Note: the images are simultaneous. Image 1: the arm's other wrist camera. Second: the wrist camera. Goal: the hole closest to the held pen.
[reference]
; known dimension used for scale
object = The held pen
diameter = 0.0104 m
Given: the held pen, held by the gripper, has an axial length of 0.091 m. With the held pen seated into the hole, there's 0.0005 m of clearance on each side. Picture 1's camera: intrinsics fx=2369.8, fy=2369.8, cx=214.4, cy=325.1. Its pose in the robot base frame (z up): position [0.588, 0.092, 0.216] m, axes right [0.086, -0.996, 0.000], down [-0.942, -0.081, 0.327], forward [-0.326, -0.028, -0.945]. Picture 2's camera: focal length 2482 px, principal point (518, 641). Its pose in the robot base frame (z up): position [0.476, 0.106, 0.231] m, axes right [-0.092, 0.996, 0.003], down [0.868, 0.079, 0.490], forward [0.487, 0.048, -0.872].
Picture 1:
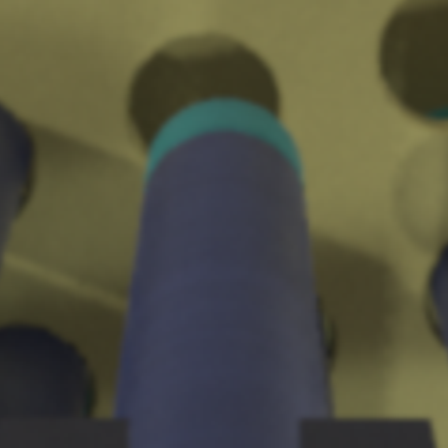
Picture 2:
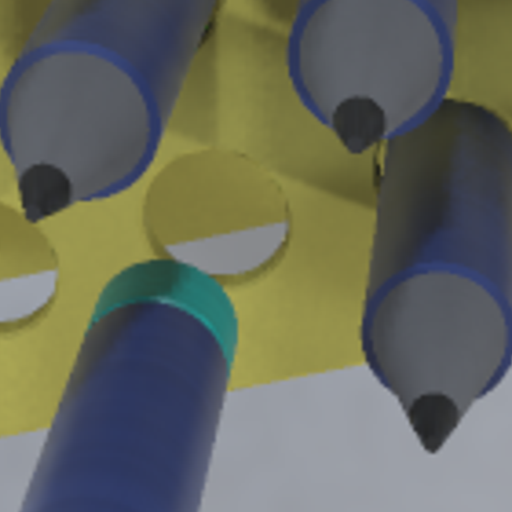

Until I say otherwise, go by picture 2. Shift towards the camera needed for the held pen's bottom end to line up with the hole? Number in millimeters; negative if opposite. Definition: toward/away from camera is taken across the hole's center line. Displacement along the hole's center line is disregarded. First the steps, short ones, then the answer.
Picture 2: leading end at (167, 322), hole at (214, 221)
Picture 1: leading end at (224, 171), hole at (205, 111)
Let g be the gap along the axis, d the offset away from picture 2's camera, and s the offset to the right in picture 2
s ≈ -1.1 mm
In picture 2 it looks 7.9 mm out along the axis: 0.35 g + 0.93 d + 0.01 s = 7.9
In picture 1 it looks 4.0 mm out along the axis: 0.24 g - 0.92 d - 0.31 s = 4.0
Solving: g = 19.6 mm, d = 1.1 mm
=> 1.1
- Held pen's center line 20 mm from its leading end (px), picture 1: (223, 262)
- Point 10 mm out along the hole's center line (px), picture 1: (204, 145)
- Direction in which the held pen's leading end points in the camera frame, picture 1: [0.01, -0.33, 0.94]
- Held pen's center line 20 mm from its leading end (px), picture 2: (132, 438)
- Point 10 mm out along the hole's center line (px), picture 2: (200, 267)
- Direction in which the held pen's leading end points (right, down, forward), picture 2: [-0.01, -0.49, 0.87]
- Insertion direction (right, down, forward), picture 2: [0.00, -0.49, 0.87]
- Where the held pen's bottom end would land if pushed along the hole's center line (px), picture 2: (197, 229)
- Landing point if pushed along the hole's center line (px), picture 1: (223, 102)
